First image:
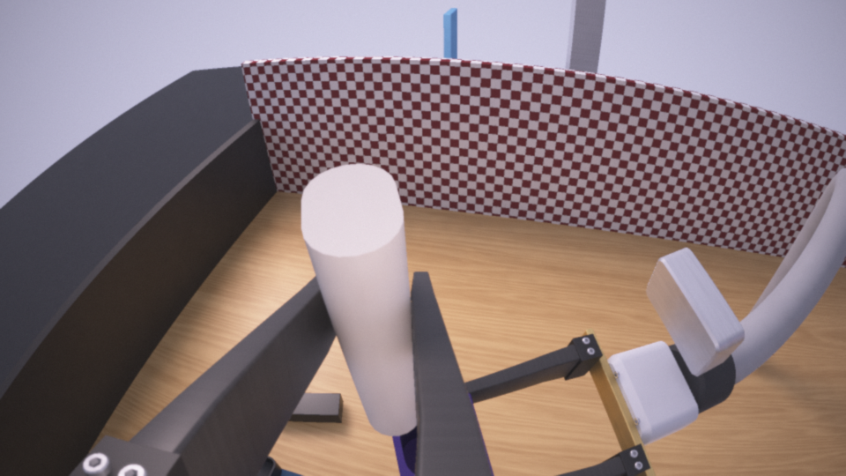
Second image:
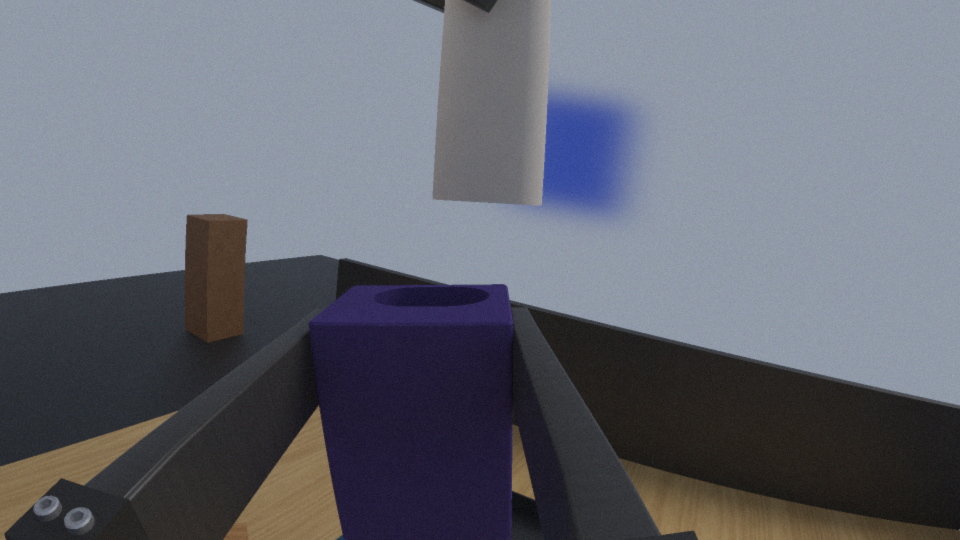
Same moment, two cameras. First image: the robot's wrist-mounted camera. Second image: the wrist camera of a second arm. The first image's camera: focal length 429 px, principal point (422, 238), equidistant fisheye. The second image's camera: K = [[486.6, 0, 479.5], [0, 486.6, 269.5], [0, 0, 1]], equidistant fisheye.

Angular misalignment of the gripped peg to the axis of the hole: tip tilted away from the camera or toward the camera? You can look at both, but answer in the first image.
Toward
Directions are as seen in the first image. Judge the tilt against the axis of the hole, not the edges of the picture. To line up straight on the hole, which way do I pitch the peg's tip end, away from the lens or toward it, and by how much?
Away from the lens, 4°
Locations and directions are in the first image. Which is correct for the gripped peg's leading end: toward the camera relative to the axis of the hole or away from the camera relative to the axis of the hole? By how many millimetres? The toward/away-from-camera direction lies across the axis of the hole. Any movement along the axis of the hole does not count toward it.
Away, 16 mm
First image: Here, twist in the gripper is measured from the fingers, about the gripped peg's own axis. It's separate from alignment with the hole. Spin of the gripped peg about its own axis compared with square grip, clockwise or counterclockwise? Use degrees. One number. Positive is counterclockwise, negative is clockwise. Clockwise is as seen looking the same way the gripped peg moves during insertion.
+13
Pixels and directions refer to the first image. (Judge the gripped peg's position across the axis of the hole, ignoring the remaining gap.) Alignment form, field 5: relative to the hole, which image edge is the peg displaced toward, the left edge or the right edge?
Left edge
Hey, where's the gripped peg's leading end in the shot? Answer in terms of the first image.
(391, 400)
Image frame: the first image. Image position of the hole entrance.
(426, 444)
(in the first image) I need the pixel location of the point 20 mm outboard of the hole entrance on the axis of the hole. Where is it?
(427, 435)
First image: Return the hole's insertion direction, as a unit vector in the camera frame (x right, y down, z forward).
[-0.01, 0.66, 0.75]
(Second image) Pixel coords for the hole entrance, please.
(431, 295)
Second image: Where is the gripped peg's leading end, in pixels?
(486, 202)
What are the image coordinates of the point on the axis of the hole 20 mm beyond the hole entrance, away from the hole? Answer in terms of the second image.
(429, 234)
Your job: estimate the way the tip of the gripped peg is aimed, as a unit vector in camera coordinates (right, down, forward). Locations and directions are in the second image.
[-0.06, 0.99, 0.15]
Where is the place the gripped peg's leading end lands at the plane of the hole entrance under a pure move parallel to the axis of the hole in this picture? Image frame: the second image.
(488, 285)
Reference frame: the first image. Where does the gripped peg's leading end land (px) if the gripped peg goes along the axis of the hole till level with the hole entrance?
(394, 418)
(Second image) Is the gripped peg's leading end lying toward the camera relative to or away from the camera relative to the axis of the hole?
Away
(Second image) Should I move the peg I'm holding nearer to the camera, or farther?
I should move it nearer.
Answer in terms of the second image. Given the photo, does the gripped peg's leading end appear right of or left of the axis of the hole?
Right
